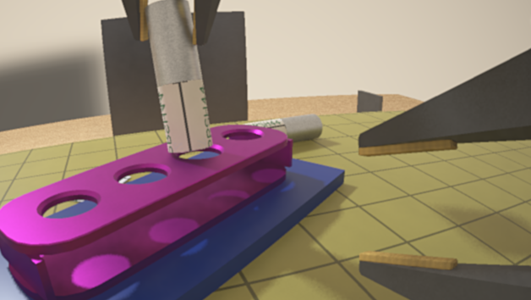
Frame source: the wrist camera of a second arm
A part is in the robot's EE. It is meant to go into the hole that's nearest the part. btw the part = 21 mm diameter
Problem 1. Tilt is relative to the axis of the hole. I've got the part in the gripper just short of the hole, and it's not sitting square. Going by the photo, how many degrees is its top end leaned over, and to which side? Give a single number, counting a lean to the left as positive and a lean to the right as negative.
6°

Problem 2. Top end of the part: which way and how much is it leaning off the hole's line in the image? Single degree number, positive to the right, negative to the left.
-6°

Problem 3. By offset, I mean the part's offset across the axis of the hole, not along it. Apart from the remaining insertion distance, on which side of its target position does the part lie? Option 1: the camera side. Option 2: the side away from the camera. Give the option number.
1

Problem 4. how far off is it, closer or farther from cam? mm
closer, 3.7 mm

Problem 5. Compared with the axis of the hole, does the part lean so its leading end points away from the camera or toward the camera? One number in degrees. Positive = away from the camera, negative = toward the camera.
-11

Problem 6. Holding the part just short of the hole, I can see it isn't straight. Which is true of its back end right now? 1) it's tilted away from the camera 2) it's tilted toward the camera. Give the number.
1

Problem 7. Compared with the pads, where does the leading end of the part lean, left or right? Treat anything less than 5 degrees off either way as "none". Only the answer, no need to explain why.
Right
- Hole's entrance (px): [199, 150]
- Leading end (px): [190, 149]
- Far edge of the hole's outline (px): [198, 144]
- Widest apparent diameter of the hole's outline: 45 px
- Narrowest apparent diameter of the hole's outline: 13 px
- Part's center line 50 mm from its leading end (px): [173, 44]
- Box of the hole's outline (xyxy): [176, 144, 221, 157]
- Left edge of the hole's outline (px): [176, 152]
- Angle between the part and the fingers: 23 degrees
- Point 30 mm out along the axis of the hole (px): [195, 88]
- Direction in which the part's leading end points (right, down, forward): [0.16, 0.96, 0.22]
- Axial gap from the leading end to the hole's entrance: 2.2 mm
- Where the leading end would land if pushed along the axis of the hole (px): [191, 153]
